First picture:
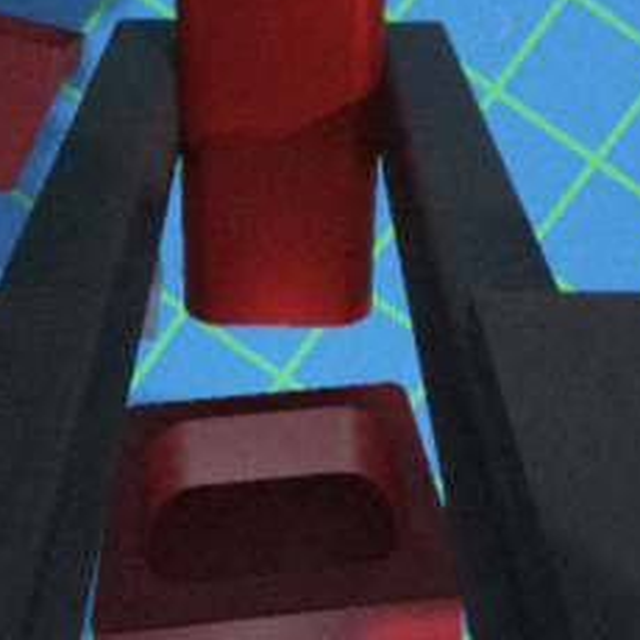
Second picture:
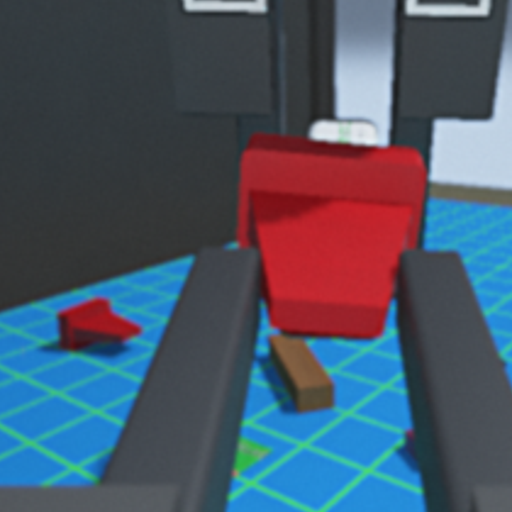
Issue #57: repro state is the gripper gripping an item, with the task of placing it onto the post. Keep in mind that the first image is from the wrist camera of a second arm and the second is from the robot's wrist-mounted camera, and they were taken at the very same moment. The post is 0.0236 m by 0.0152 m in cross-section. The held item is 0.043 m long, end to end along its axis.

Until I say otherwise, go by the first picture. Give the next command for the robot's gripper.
Tilt the item's rear end 2 deg left, pivoting on its leading end. Turn it 5 deg counterclockwise, as seen from its rear end. Shift the item 2.62 cm away from the camera. Then push it straight on.
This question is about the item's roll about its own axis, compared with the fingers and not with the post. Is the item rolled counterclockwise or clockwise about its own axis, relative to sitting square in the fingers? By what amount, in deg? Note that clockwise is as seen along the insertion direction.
clockwise, 5 deg
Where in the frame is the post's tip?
(278, 296)
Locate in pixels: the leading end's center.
(271, 484)
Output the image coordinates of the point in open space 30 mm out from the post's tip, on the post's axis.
(276, 478)
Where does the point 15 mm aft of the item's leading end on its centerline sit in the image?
(276, 600)
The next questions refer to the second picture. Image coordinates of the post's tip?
(330, 314)
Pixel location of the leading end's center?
(329, 198)
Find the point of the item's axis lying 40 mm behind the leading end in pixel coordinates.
(328, 307)
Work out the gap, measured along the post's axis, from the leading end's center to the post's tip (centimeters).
0.08 cm
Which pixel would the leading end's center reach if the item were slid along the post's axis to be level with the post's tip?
(329, 196)
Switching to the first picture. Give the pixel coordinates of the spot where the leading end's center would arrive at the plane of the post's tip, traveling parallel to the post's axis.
(272, 478)
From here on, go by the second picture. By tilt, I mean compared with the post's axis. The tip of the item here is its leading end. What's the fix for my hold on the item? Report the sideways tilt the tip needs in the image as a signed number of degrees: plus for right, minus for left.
2°
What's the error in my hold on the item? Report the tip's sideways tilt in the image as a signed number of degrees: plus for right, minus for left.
-2°
